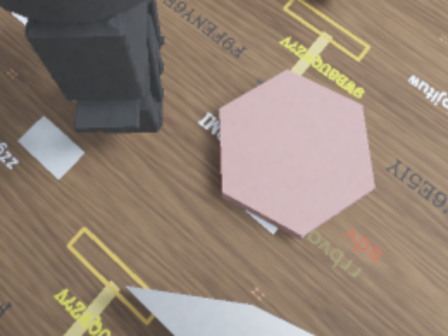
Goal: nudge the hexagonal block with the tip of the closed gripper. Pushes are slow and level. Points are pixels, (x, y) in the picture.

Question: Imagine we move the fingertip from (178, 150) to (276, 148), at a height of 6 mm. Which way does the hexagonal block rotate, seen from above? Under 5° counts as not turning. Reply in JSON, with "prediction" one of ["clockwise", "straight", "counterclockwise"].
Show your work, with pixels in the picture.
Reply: In the picture, it goes mostly right.
The center of mass is at (293, 150).
The push's line passes through the center of mass.
Pushing right, through the center of mass, slides it with almost no turn.
Answer: {"prediction": "straight"}
